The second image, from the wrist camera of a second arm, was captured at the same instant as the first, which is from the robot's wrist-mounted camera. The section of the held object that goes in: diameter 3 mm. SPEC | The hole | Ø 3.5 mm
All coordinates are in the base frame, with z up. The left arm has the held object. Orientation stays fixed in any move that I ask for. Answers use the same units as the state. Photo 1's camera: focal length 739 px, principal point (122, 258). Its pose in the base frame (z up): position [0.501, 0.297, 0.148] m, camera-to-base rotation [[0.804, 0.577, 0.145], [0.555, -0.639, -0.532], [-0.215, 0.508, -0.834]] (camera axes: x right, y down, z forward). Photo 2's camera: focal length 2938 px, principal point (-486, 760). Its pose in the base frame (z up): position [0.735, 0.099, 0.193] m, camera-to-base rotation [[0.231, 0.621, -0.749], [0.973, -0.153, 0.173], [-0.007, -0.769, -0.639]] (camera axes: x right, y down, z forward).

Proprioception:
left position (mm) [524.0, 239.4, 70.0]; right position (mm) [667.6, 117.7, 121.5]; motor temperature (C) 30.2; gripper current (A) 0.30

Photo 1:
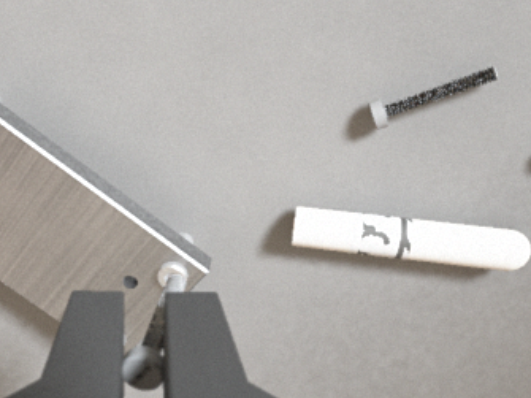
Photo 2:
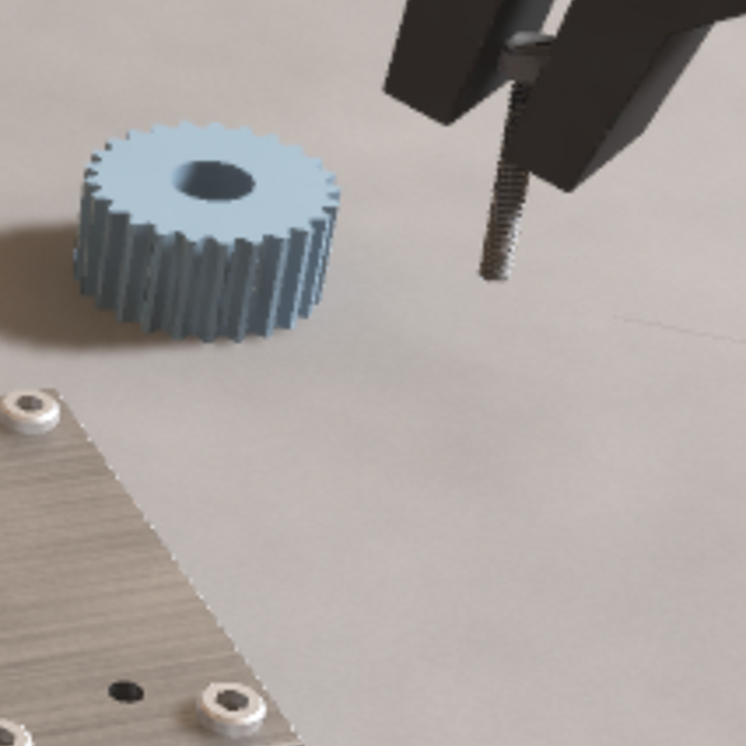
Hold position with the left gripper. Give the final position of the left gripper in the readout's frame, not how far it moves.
[524.0, 239.4, 70.0]
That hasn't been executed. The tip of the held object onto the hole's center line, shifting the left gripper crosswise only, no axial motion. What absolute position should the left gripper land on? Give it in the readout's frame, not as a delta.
[527.1, 207.5, 70.0]
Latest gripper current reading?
0.30 A
